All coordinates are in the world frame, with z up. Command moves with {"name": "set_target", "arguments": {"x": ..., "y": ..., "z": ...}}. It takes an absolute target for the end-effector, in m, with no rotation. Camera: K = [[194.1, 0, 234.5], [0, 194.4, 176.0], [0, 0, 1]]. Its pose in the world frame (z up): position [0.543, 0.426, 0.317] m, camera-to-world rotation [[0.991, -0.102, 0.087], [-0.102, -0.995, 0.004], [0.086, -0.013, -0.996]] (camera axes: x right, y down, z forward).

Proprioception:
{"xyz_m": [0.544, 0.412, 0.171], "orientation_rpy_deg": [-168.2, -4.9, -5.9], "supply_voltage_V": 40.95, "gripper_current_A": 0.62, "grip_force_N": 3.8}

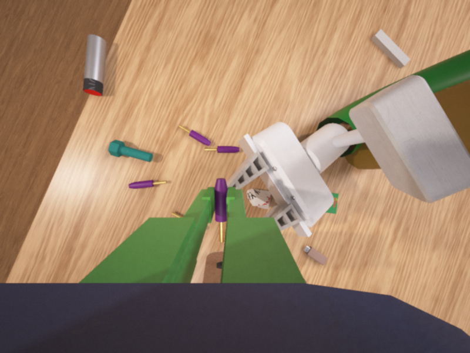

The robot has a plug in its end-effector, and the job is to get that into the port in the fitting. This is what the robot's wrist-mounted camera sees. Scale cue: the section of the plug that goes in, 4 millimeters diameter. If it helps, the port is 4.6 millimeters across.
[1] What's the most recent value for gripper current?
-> 0.62 A
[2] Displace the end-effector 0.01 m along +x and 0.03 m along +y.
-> {"name": "set_target", "arguments": {"x": 0.554, "y": 0.442, "z": 0.171}}
